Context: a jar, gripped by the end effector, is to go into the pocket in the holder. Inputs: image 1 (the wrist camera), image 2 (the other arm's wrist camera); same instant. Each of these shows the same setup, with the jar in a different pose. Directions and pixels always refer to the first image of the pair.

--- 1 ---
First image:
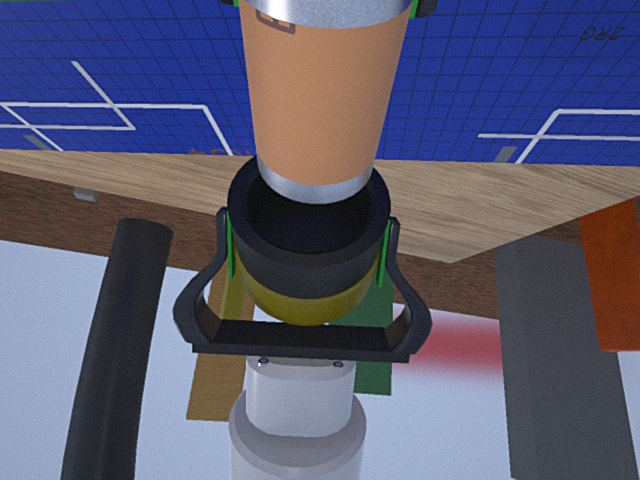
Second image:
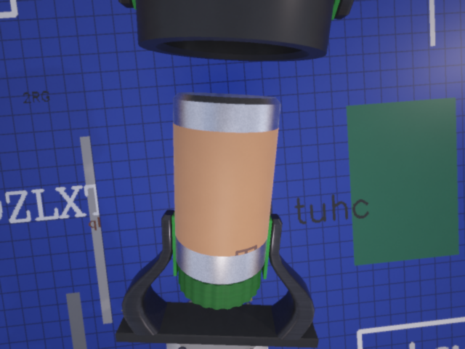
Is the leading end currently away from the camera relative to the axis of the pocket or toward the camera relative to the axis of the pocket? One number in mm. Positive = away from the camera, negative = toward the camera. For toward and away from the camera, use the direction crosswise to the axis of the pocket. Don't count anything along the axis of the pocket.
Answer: +3.7
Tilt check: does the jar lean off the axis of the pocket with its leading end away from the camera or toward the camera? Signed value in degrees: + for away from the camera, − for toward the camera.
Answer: 0
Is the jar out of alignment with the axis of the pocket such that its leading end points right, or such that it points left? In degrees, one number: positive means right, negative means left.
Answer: 0
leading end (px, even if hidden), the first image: (315, 163)
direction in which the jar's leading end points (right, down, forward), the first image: [-0.05, 0.55, 0.83]

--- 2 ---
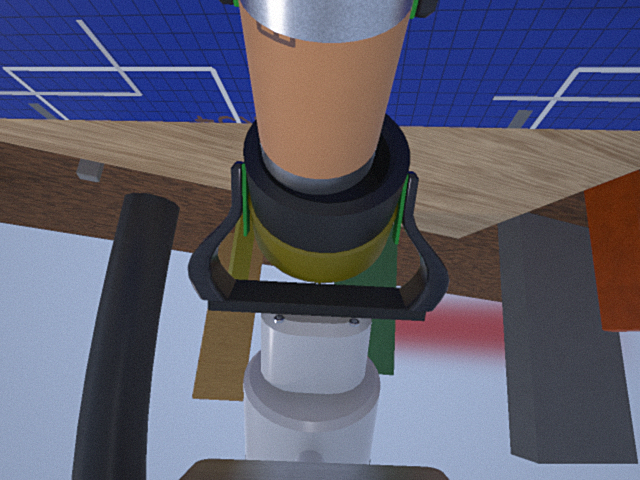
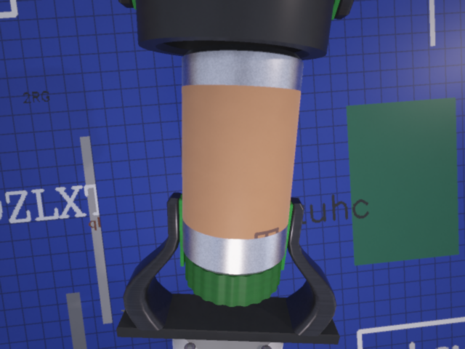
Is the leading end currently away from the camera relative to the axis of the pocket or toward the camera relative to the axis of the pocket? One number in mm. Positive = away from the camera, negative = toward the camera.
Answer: -4.0
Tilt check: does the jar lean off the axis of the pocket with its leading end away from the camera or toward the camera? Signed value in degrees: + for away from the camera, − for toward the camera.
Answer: +4
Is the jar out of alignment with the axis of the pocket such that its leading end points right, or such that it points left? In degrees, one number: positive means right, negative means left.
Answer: 0
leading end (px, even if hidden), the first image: (318, 151)
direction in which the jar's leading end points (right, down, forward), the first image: [-0.04, 0.45, 0.89]

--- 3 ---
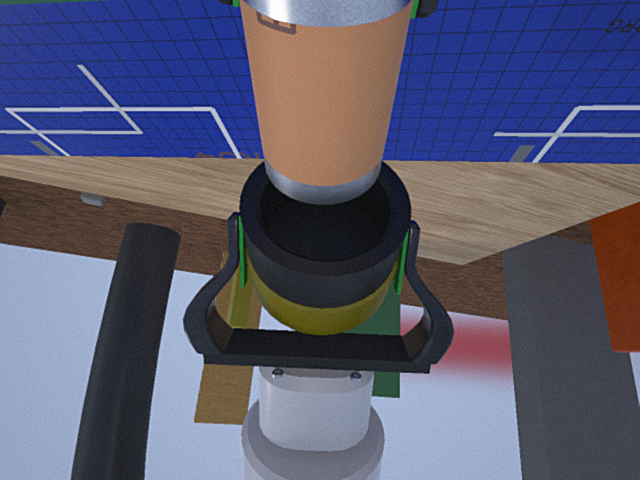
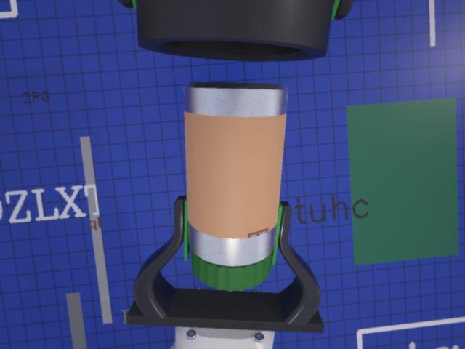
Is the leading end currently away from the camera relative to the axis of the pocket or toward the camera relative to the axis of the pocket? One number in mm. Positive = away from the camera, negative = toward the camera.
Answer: +8.8
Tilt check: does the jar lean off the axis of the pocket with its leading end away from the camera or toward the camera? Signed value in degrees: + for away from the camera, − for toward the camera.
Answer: 0
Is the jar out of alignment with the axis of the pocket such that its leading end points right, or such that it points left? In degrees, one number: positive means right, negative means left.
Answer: +1
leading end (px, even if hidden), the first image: (322, 164)
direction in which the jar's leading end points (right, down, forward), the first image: [-0.01, 0.56, 0.83]
